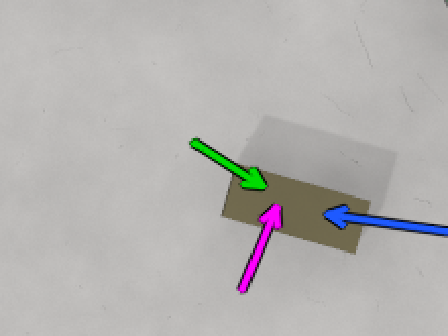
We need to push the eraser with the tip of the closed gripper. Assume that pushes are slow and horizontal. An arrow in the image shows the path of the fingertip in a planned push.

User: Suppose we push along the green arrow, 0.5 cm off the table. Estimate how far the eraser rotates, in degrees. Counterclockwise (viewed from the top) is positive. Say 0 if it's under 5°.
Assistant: 0
